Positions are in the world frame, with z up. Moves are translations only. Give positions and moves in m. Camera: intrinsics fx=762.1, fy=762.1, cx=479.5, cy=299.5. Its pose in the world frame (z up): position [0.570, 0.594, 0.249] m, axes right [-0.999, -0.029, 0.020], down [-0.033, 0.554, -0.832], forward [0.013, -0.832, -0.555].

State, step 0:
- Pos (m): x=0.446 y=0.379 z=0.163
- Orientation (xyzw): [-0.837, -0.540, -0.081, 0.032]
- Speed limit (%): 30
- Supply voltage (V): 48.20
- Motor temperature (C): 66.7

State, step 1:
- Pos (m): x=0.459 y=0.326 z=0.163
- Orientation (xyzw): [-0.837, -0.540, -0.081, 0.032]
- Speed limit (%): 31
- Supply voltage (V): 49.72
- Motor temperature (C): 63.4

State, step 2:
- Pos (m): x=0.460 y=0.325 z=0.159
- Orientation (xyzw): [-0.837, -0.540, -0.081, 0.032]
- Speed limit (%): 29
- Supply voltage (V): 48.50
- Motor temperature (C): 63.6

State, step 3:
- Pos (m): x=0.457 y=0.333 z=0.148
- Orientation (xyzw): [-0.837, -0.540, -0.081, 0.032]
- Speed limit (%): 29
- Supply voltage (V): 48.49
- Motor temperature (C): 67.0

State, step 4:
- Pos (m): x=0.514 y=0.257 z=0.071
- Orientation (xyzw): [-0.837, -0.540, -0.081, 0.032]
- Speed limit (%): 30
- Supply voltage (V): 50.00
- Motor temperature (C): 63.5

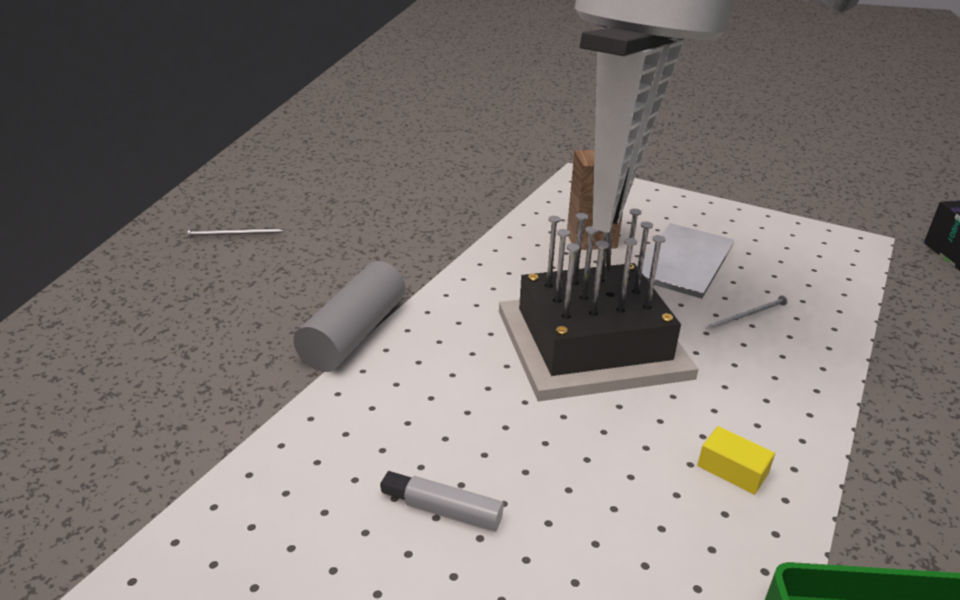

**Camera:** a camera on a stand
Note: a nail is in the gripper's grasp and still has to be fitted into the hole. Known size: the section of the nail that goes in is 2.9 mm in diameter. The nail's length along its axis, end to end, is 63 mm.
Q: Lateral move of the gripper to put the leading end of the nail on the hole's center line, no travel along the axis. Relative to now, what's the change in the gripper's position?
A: x=-0.002 y=0.002 z=0.000
